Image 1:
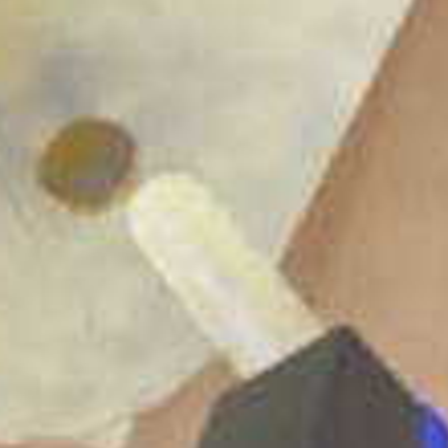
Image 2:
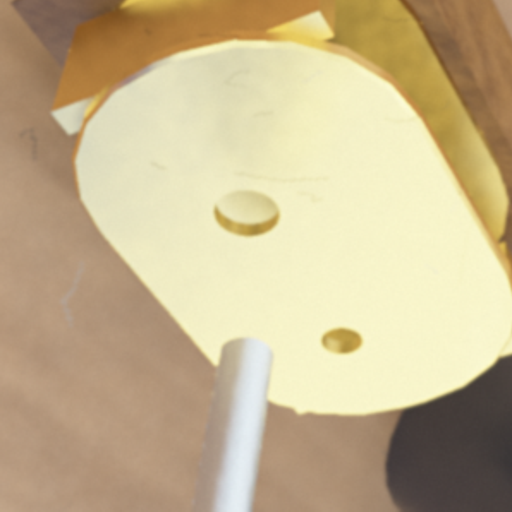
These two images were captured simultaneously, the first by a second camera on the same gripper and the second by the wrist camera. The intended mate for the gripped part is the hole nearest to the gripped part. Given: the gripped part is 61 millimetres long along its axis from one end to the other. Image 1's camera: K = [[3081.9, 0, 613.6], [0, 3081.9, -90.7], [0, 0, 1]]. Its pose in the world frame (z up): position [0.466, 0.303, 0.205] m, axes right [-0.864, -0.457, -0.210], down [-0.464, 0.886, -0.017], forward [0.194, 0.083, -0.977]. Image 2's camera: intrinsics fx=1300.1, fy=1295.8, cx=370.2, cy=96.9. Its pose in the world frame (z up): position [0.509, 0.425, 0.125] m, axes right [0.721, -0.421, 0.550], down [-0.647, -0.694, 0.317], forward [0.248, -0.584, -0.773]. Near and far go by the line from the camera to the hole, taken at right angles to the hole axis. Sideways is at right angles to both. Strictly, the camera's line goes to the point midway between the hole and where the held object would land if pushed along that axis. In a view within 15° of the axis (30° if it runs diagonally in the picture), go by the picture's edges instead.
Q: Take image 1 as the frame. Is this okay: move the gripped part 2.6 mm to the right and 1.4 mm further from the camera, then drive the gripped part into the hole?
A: Not yet. That move goes the wrong way. Tilt the gripped part's tail end 3° to the left and 3° nearer to the camera, pivoting on its leading end. Move the gripped part 2.6 mm to the left and 1.4 mm further from the camera. Then push it straight in.
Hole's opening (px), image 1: (90, 167)
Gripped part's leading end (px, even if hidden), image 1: (167, 210)
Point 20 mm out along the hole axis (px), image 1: (162, 288)
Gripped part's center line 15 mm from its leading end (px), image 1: (251, 313)
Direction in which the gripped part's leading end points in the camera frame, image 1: [-0.43, -0.28, 0.86]
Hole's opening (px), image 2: (246, 213)
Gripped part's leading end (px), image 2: (247, 349)
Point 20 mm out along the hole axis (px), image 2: (229, 380)
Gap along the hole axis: 14.5 mm
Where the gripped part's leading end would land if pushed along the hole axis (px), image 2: (258, 233)
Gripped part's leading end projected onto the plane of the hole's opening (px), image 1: (115, 128)
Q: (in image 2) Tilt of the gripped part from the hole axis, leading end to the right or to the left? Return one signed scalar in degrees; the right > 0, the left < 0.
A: 3
